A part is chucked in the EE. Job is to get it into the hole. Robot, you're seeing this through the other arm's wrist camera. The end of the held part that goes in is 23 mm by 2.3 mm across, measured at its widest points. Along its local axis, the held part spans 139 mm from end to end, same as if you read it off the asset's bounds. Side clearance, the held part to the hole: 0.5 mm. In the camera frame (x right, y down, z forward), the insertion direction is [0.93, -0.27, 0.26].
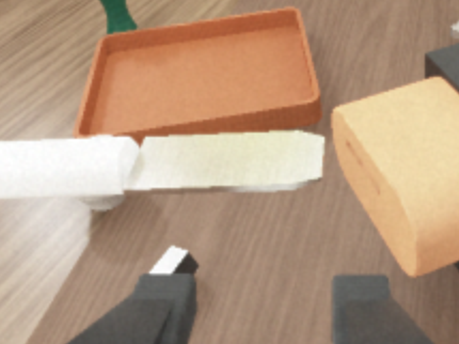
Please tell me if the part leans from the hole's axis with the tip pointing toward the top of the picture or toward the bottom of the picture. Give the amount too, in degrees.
16° down
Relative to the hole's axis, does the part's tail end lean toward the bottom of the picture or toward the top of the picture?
up
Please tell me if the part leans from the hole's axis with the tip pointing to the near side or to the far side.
near side
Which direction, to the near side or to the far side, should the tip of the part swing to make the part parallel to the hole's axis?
far side
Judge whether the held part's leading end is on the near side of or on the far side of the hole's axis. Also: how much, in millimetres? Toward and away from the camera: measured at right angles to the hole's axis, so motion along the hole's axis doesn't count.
Hard to tell from this view: probably between 7 mm to the near side and 4 mm to the far side. I'd look again from closer, or from another side.
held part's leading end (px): (322, 157)
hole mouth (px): (361, 164)
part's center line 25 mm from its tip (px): (235, 161)
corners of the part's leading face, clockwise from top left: (324, 136), (324, 140), (321, 180), (320, 177)
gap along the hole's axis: 10 mm
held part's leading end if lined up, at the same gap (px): (327, 176)
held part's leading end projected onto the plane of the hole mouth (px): (357, 146)
